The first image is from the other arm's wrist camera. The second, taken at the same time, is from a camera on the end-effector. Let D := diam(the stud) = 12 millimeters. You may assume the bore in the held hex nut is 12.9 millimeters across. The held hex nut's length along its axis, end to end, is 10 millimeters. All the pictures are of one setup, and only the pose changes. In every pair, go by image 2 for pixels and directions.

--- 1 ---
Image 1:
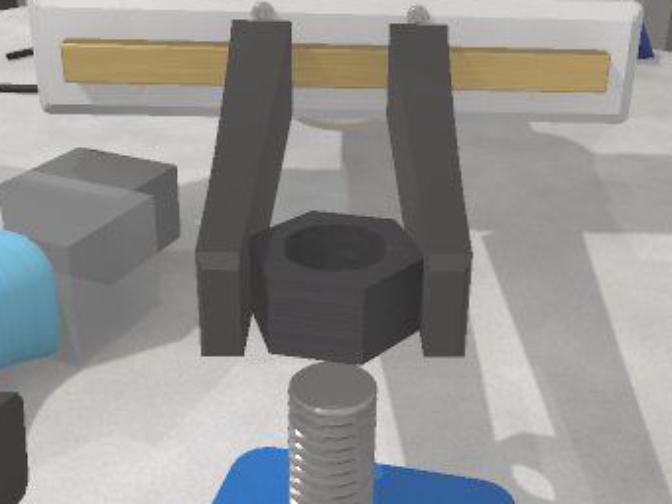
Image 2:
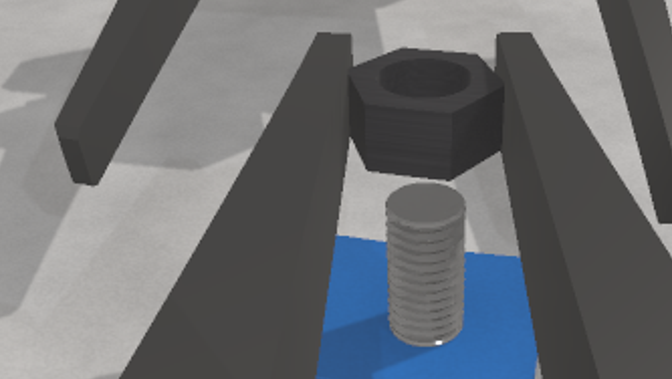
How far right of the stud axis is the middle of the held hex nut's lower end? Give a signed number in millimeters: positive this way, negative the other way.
0
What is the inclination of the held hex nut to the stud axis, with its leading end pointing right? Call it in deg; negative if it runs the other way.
-1
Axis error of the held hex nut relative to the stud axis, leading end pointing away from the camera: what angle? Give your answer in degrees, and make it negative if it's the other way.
0

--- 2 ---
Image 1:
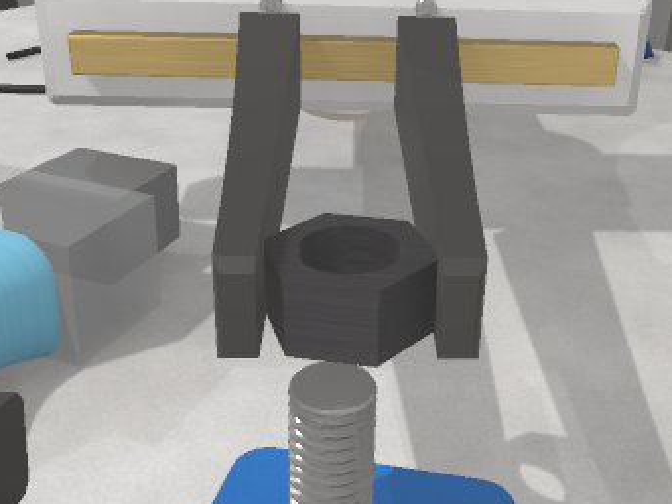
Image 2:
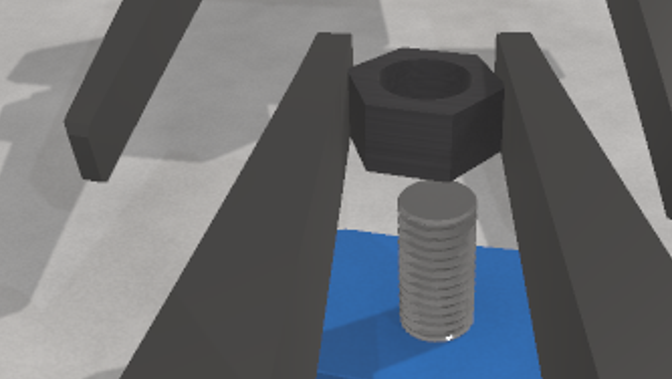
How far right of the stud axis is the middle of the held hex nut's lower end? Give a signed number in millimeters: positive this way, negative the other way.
-2
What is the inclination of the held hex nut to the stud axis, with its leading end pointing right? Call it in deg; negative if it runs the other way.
-1
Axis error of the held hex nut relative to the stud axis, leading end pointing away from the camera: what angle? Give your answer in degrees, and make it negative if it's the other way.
-1

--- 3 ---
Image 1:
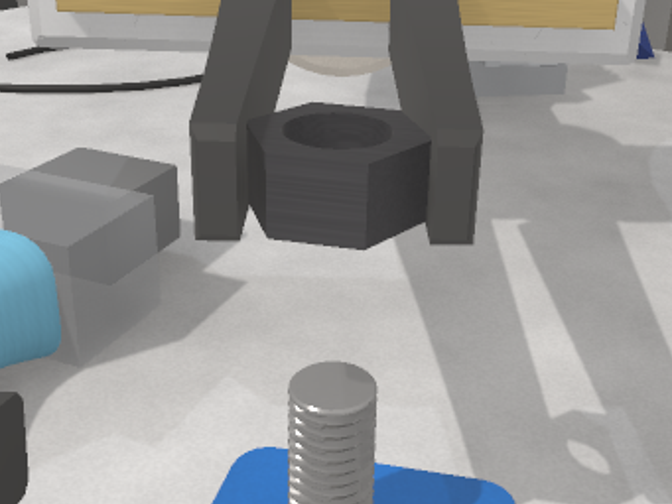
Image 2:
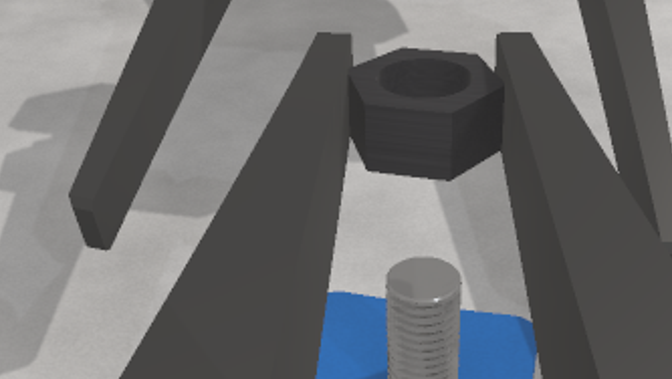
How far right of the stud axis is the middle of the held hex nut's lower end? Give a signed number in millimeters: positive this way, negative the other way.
0
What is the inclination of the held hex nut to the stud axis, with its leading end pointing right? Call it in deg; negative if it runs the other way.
0
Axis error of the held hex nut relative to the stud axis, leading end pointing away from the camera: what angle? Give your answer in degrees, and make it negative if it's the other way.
0

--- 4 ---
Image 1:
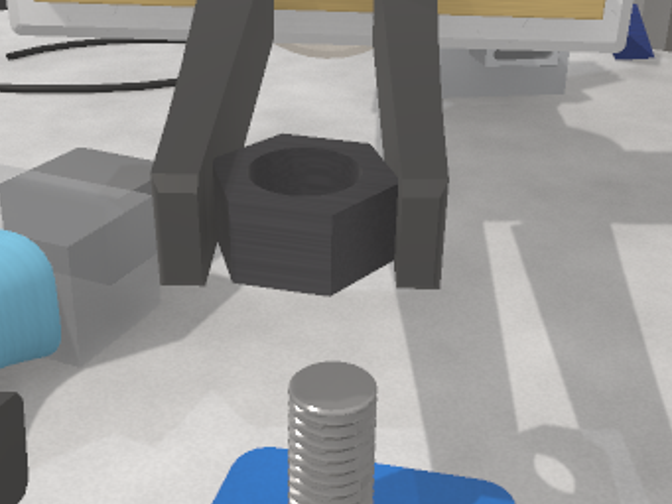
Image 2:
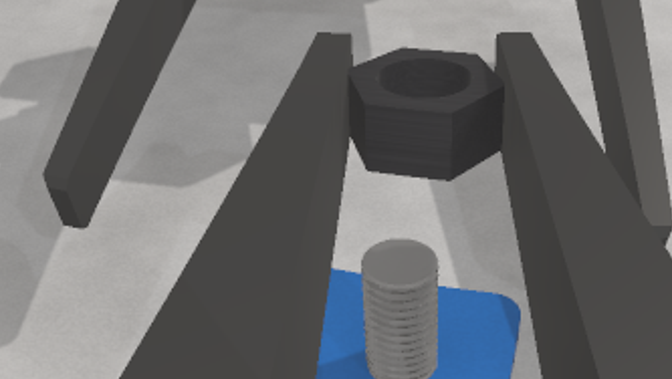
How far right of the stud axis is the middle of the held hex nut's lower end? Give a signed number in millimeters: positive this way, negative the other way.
4
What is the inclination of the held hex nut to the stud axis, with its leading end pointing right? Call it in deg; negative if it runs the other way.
0
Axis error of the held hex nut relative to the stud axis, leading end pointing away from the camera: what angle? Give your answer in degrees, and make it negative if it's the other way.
-4
